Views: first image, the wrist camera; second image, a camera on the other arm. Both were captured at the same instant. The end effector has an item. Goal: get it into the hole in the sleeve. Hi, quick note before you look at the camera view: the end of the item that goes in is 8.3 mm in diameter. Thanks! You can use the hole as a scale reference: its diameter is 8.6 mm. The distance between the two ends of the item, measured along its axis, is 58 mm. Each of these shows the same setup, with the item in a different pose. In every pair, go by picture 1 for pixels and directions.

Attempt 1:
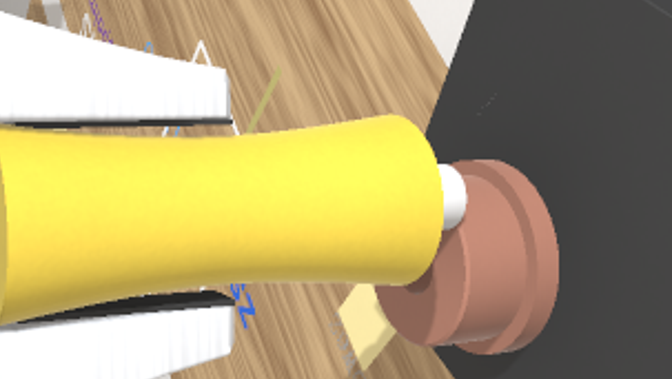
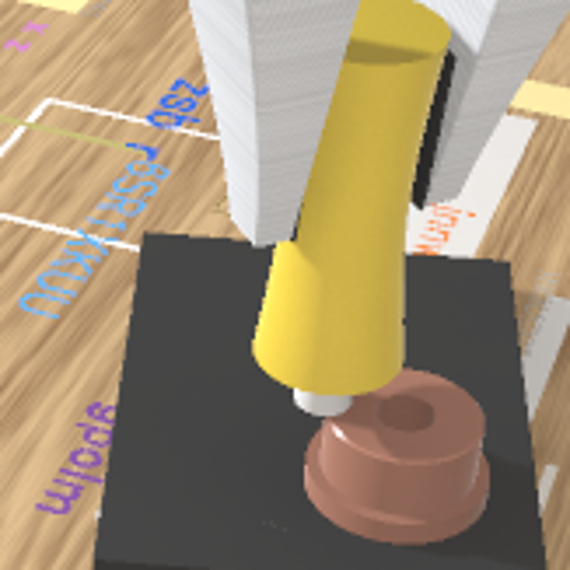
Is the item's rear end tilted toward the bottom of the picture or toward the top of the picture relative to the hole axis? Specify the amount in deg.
0.0°
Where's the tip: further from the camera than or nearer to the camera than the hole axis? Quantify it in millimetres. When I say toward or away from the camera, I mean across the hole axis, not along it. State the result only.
9 mm nearer
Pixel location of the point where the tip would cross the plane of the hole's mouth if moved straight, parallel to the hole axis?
[447, 196]

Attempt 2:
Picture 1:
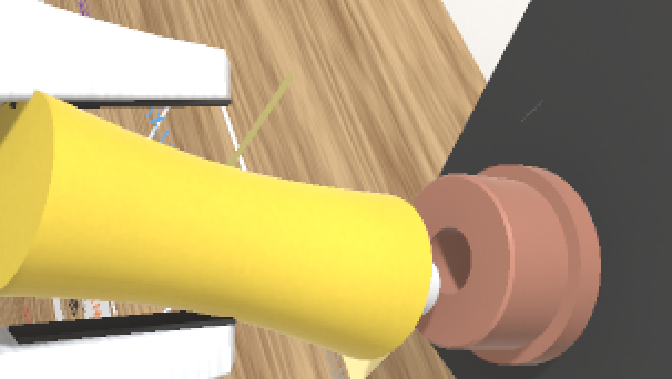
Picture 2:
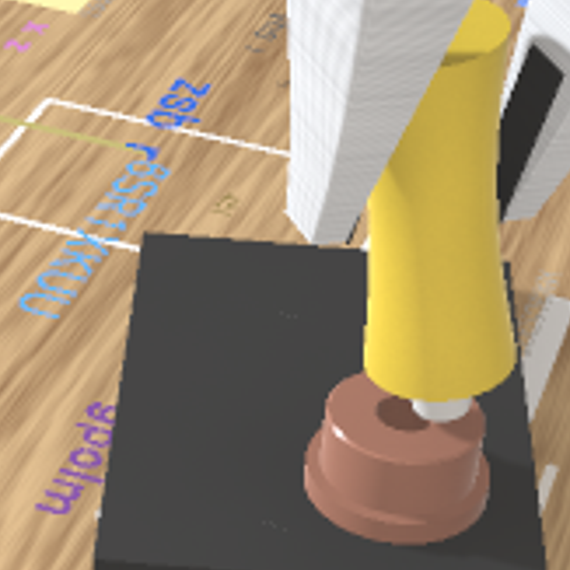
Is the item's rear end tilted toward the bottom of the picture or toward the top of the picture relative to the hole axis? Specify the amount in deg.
7.9° up
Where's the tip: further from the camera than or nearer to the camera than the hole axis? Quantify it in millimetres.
3 mm further
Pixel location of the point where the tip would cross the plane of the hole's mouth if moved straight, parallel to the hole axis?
[431, 287]

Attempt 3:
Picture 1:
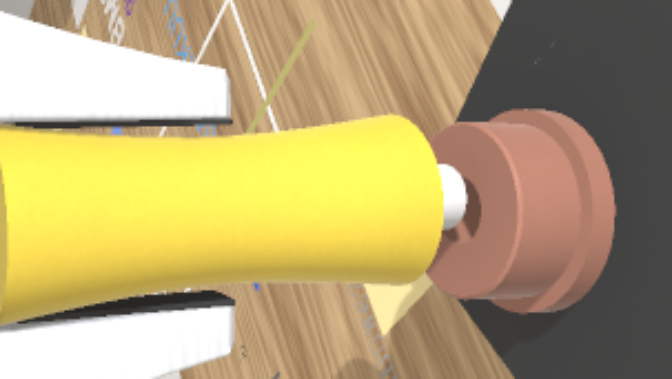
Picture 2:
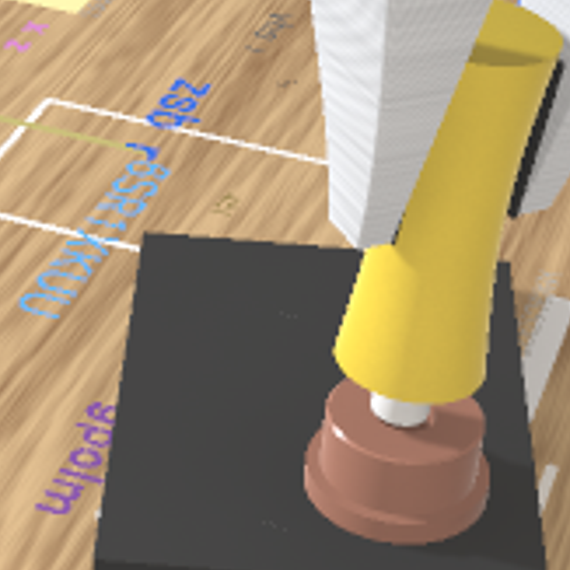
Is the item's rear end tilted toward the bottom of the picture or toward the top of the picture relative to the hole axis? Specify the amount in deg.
3.5° down
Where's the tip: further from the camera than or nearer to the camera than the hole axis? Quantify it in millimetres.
0 mm
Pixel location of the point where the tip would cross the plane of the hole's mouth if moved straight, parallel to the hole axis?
[456, 196]

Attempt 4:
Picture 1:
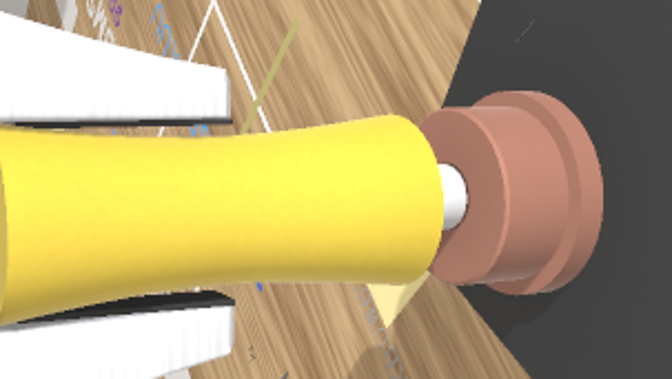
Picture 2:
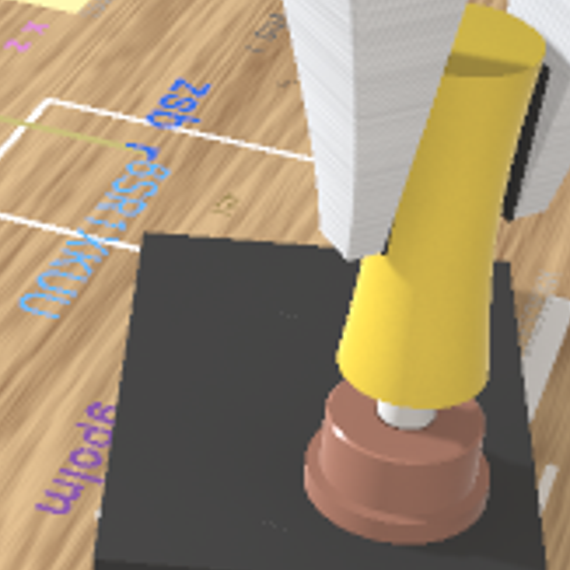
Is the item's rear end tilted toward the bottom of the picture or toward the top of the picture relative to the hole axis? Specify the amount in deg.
0.0°
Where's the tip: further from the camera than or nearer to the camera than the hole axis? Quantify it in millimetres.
0 mm
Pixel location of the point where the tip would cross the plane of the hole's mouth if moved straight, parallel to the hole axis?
[447, 196]
